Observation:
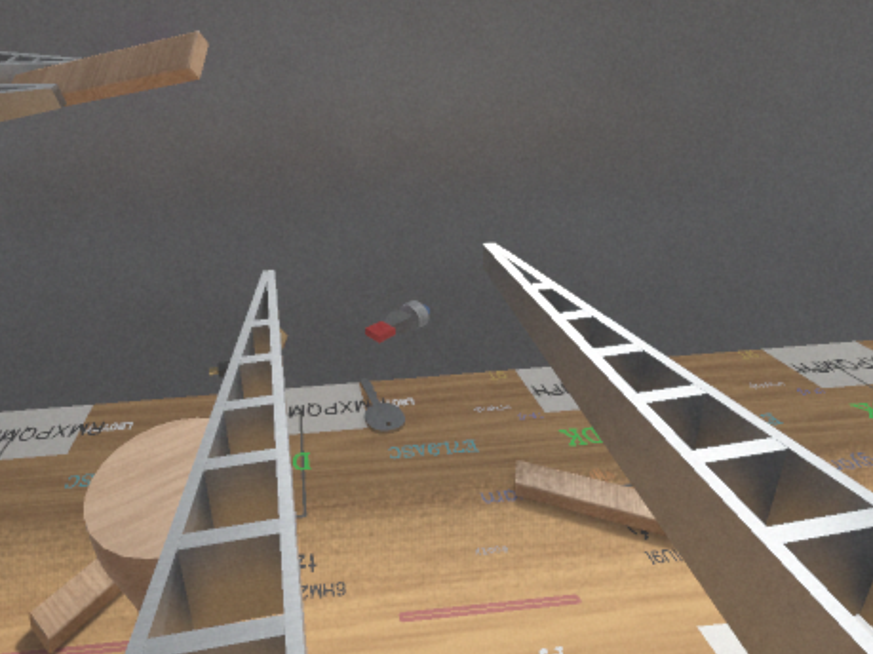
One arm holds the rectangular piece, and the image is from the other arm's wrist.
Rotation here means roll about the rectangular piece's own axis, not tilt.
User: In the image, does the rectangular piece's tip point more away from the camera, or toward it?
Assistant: toward
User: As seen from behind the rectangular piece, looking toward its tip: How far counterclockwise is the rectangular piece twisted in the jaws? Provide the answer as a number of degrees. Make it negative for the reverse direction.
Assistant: -25
